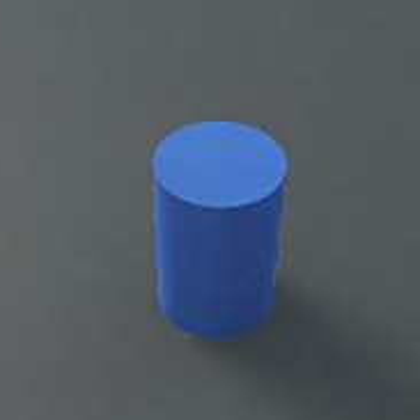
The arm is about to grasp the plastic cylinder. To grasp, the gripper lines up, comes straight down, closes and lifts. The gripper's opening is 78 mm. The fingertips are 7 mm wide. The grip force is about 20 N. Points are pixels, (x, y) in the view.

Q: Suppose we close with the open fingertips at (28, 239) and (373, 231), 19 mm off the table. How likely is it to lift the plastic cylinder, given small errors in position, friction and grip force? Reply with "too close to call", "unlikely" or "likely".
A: likely
